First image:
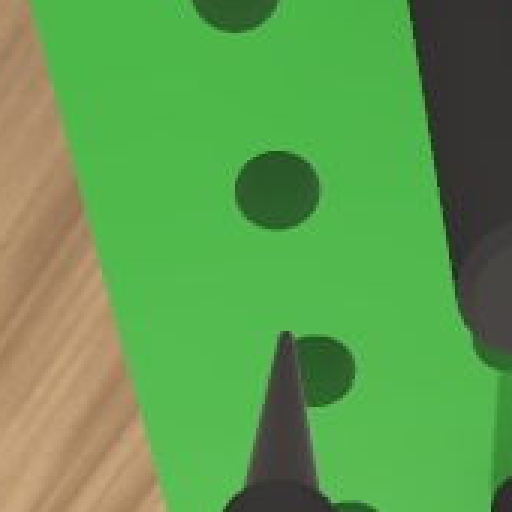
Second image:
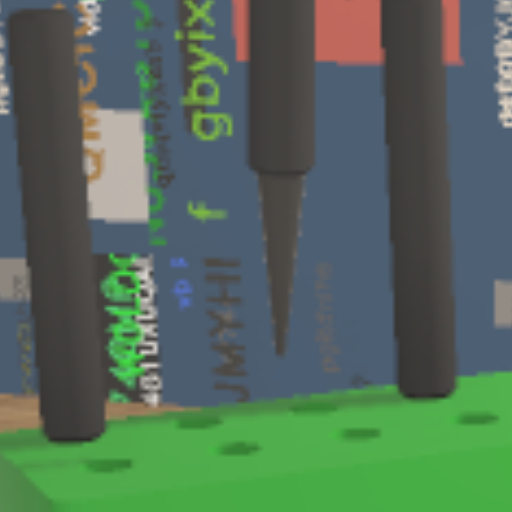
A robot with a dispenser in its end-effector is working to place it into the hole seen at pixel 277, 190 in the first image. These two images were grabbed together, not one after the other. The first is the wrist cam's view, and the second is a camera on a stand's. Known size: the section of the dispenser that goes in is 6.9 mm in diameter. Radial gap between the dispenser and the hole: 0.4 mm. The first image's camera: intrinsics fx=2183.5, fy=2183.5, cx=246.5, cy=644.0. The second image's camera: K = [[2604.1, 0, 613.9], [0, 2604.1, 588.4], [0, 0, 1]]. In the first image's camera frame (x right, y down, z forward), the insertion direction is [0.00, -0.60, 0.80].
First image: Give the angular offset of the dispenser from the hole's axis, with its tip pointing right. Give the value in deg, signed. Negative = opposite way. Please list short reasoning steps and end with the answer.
Tip at (286, 338)
20 mm back along its center line: (282, 474)
If it were straight, that would be at (289, 462)
The difference has a component of 8.2 px left
At about 12.73 px/mm, that's 8.2 / 12.73 = 0.6 mm
Its tail end leans asin(0.6 / 20) = 2° that way, so its tip points right
So: 2
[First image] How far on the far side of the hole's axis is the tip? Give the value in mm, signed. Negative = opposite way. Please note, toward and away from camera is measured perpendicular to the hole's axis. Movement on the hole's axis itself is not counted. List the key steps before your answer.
The first image: tip at (286, 338), hole at (277, 190)
The second image: tip at (280, 354), hole at (234, 449)
Let g be the gap along the axis, d the offset away from the first image's camera, and s the offset to the right in the first image
s ≈ 0.4 mm
In the first image it looks 12.4 mm out along the axis: 0.42 g + 0.91 d = 12.4
In the second image it looks 13.2 mm out along the axis: 0.97 g + 0.03 d + 0.24 s = 13.2
Solving: g = 13.3 mm, d = 7.5 mm
So: 7.5
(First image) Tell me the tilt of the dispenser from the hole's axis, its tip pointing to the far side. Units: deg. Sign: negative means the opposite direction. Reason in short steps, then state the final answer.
If it were straight, the dispenser would be seen about 29° from end-on
It's seen about 32° from end-on
Its tail end leans 32 - 29 = 3° to the far side, so its tip points to the near side
So: -3
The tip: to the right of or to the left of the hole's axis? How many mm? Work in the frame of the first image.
right, 0.4 mm
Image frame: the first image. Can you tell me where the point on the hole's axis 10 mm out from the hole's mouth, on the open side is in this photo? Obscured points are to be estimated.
(278, 241)
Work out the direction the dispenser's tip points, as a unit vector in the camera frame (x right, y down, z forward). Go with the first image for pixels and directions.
[0.03, -0.64, 0.77]
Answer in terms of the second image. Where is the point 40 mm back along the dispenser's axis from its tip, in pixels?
(281, 73)
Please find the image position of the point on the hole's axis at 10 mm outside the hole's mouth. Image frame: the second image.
(229, 381)
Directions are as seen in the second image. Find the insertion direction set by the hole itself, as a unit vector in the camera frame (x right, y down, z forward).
[0.02, 0.95, 0.30]
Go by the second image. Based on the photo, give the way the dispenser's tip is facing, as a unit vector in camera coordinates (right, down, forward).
[-0.04, 0.95, 0.31]
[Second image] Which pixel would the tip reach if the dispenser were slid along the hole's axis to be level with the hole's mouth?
(285, 444)
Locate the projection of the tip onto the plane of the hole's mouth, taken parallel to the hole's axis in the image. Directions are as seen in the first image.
(284, 267)
